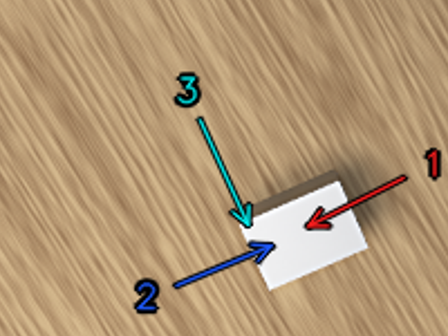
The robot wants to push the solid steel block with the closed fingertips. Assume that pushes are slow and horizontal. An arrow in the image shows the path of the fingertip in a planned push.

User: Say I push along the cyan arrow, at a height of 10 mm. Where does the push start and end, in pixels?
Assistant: From [199, 119] to [248, 224]

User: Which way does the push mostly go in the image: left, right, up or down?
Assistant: down

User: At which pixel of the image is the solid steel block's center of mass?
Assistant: [302, 228]

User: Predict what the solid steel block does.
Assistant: It slides, and turns counterclockwise by about 40° (seen from above).
